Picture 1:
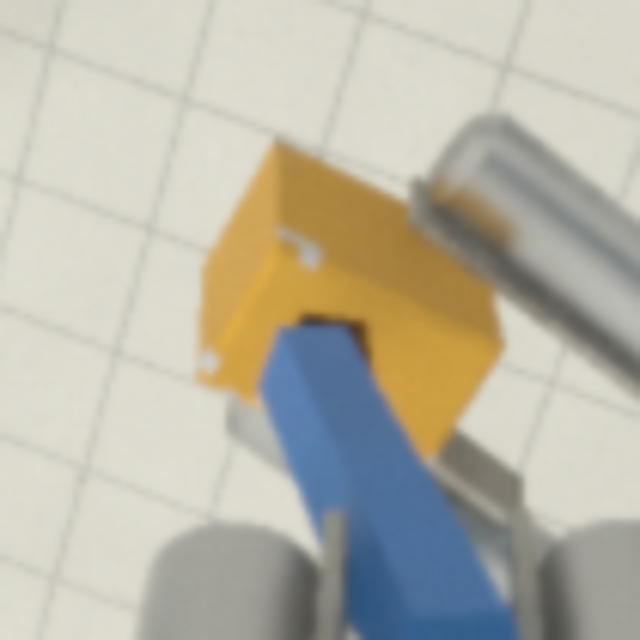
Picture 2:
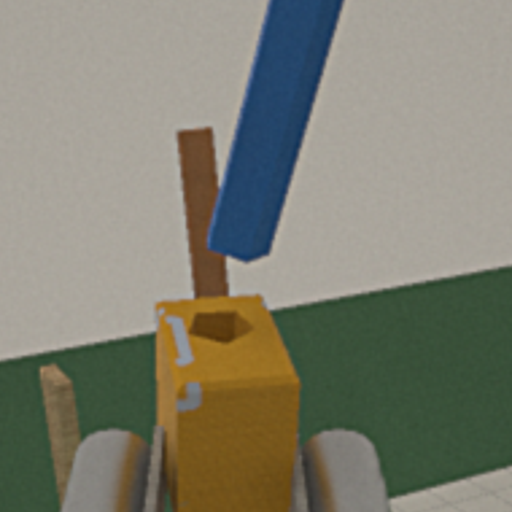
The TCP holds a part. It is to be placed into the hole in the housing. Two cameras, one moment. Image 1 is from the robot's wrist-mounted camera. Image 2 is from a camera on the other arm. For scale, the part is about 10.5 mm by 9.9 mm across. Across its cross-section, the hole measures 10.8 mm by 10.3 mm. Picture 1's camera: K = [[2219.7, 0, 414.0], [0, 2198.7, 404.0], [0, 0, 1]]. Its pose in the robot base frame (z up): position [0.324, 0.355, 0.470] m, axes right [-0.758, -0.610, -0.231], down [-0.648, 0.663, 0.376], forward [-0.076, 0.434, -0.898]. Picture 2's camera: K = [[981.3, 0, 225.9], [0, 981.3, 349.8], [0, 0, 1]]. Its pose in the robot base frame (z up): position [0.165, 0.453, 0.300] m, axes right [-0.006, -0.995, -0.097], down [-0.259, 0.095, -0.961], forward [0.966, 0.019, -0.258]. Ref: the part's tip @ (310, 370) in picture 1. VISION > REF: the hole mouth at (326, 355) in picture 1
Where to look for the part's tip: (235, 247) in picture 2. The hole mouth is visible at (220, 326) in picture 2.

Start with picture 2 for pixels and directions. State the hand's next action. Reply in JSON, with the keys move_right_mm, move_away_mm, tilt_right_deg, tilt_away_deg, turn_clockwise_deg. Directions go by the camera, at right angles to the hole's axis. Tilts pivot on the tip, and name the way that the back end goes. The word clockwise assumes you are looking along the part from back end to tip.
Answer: {"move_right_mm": -2.2, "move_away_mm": -4.2, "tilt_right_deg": -13, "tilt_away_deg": -3, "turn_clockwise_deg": 8}
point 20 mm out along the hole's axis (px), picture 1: (332, 449)
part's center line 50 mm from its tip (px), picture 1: (393, 540)
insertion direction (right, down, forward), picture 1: [-0.06, -0.47, 0.88]
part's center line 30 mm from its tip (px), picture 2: (287, 57)
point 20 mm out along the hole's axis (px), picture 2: (222, 209)
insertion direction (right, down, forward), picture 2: [-0.02, 0.85, 0.52]
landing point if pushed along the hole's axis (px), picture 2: (234, 313)
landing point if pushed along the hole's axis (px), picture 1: (308, 318)
